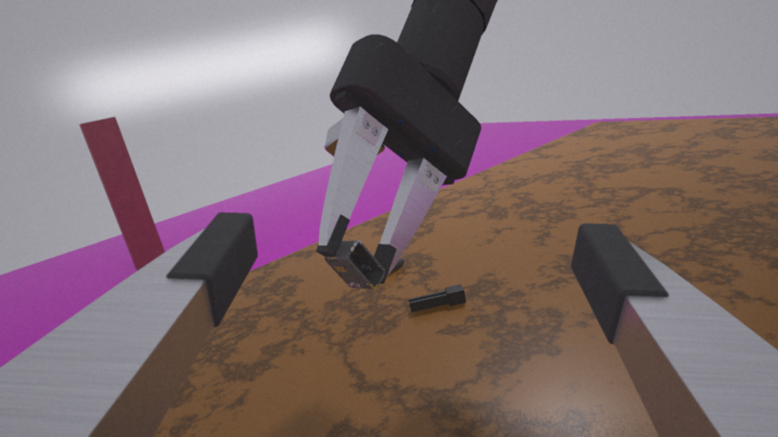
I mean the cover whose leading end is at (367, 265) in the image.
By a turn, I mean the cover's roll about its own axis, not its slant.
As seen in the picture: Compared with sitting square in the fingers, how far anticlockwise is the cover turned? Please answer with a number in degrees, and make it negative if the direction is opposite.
-16

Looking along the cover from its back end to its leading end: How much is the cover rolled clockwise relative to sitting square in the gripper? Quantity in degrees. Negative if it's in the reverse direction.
-16

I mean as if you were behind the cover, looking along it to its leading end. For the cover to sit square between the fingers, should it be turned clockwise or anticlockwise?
Clockwise

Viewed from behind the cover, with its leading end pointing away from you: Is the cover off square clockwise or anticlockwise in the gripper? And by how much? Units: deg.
16° anticlockwise
